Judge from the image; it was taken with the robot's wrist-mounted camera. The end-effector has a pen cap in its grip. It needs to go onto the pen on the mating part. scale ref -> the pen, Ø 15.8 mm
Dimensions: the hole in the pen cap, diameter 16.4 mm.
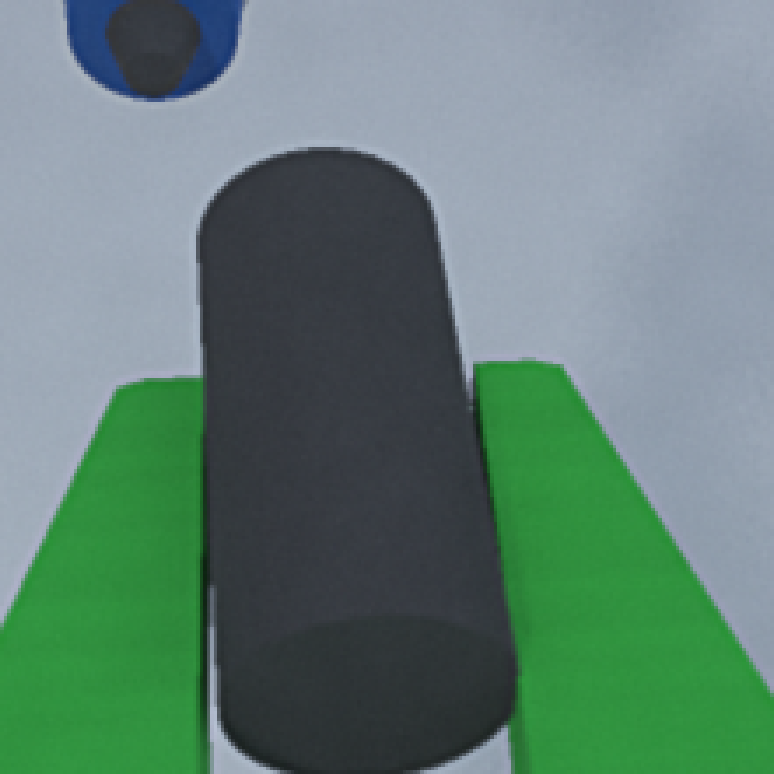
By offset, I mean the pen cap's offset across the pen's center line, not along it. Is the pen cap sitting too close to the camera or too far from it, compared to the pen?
Too far
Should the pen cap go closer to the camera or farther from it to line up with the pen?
Closer
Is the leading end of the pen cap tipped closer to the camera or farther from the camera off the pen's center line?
Farther
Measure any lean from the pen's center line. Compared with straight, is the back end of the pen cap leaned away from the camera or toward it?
Toward the camera
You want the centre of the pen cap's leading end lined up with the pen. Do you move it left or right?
Left
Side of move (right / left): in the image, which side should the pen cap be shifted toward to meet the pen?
Left
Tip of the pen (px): (152, 74)
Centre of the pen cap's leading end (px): (316, 238)
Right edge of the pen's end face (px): (182, 74)
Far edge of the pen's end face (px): (154, 97)
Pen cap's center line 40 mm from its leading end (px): (367, 677)
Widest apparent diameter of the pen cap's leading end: 240 px
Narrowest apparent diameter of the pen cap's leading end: 177 px
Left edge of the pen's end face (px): (123, 75)
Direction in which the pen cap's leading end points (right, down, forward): [-0.08, -0.74, 0.67]
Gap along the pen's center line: 15.2 mm
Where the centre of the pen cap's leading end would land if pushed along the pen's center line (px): (306, 110)
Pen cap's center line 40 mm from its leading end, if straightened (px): (352, 691)
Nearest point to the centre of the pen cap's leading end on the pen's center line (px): (151, 204)
